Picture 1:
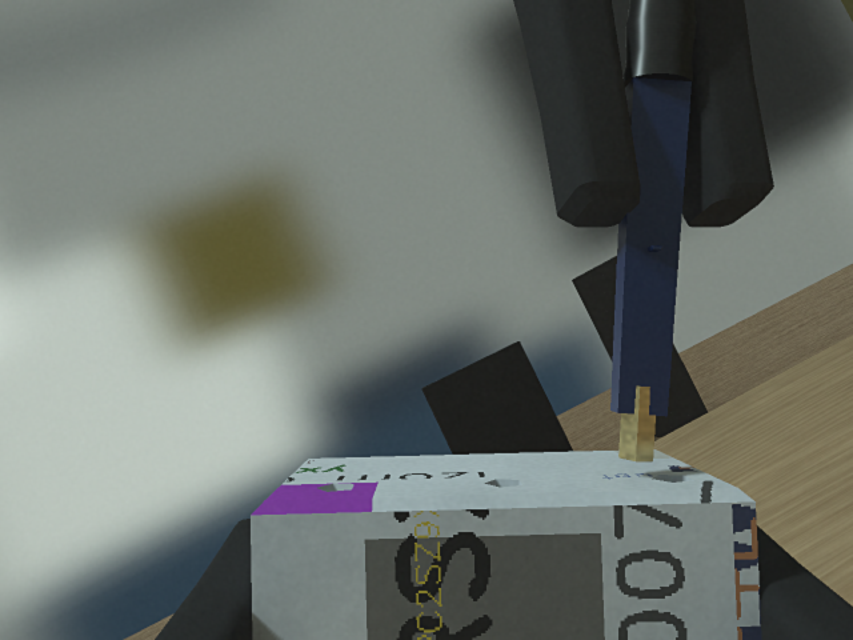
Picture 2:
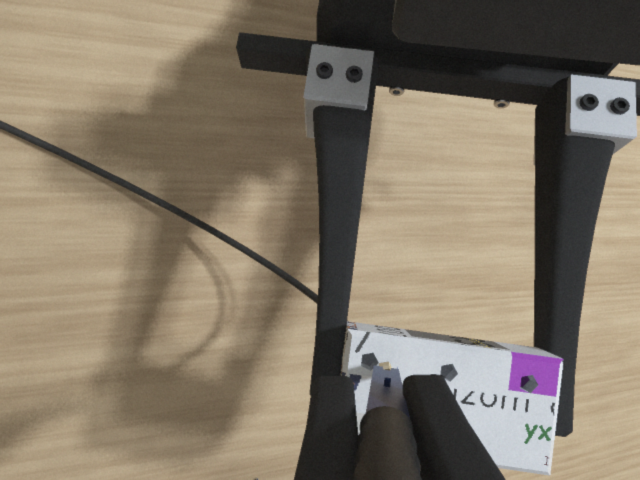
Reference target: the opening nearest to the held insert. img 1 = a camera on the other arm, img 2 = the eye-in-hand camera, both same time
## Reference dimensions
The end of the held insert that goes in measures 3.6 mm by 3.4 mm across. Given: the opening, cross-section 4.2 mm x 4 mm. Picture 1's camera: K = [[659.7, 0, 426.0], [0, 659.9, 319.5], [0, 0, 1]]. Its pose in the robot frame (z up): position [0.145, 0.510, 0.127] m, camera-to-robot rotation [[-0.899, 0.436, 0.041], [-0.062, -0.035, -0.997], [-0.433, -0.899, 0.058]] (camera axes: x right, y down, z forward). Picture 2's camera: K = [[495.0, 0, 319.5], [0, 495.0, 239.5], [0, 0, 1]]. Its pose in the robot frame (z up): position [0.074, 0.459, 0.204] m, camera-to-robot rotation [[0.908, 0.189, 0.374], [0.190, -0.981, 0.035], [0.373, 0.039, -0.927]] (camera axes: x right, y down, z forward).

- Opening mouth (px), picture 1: (672, 478)
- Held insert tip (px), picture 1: (635, 459)
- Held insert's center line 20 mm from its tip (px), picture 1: (646, 275)
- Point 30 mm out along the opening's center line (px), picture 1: (660, 200)
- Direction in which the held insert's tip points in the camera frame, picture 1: [-0.07, 1.00, -0.04]
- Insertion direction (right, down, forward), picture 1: [0.03, 1.00, -0.04]
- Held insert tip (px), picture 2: (385, 368)
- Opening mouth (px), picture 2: (369, 361)
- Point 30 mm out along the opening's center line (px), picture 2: (381, 397)
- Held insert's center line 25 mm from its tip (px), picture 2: (385, 398)
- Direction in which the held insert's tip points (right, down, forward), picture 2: [0.13, 0.05, 0.99]
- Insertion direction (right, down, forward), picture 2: [0.03, 0.04, 1.00]
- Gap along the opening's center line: 2.0 mm
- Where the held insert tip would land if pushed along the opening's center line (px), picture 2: (384, 366)
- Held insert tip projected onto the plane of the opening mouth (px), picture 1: (636, 477)
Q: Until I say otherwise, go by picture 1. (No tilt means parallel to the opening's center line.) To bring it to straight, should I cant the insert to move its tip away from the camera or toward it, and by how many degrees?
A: Tip away from the camera, 2°
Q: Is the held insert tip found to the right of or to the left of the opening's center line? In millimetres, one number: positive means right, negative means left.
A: -3.6
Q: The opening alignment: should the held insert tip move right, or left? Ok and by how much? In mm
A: Right, 3.6 mm
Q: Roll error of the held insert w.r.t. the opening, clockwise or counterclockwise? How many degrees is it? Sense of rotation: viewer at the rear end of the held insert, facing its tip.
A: Counterclockwise, 1°
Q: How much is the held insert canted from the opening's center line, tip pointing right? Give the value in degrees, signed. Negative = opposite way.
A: -5
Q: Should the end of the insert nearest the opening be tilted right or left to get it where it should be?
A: right
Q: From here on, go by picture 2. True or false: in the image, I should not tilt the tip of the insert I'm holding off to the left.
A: False
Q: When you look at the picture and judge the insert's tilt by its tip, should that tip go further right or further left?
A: The tip should go further left.
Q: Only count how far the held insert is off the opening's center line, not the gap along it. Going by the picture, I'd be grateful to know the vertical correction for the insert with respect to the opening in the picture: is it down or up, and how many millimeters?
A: Up, 1.2 mm
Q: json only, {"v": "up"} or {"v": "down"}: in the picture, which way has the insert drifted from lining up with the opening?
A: {"v": "down"}
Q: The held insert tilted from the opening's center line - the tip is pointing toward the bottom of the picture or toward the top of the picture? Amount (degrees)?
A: Down, 1°
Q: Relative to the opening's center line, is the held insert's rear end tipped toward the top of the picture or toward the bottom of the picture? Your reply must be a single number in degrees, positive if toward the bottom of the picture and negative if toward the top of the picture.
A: -1
